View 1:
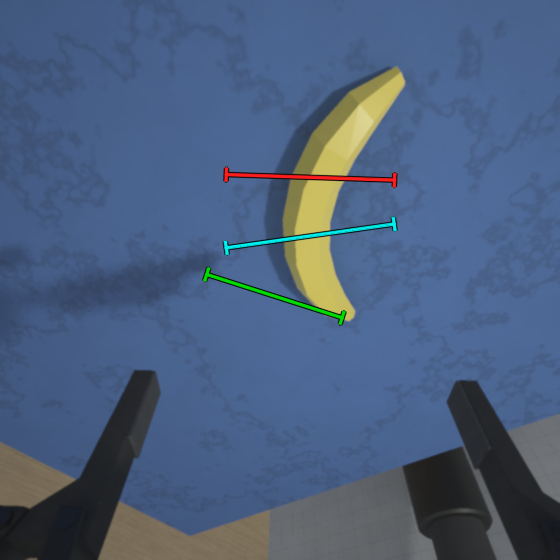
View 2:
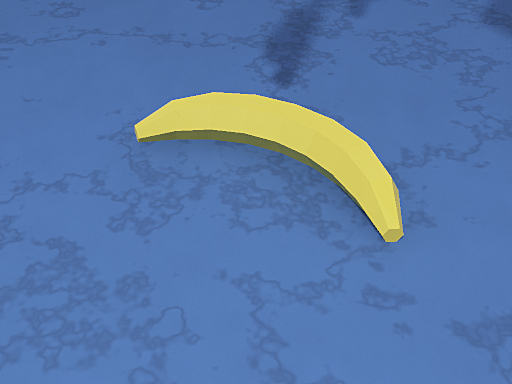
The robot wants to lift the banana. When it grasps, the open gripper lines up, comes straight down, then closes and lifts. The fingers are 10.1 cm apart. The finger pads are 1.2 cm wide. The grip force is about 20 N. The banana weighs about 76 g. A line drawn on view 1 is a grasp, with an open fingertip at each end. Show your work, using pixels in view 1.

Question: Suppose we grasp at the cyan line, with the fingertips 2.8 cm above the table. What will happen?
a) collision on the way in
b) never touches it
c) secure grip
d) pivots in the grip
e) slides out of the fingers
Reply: Open fingertips: (226, 247) and (394, 224)
Way in: clear.
Between the pads: nothing. They close 0.3 cm short of it.
Answer: b
